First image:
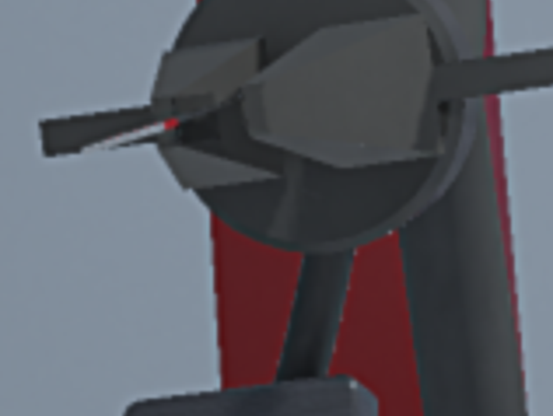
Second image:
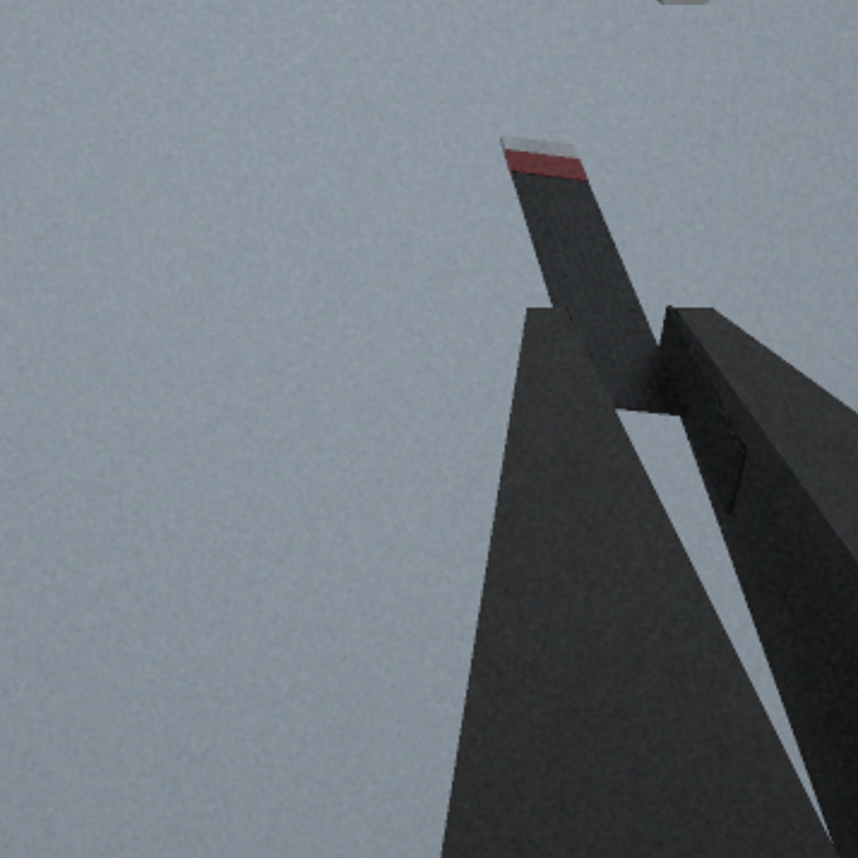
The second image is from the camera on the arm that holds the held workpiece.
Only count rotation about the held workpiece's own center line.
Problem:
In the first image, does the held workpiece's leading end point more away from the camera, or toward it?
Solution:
Toward

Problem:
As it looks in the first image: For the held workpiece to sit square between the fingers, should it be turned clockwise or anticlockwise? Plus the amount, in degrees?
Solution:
Clockwise, 9°

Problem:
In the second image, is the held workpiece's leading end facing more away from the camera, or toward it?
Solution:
Away

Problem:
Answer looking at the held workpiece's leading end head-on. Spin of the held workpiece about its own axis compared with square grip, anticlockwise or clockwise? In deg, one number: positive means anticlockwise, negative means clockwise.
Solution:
9
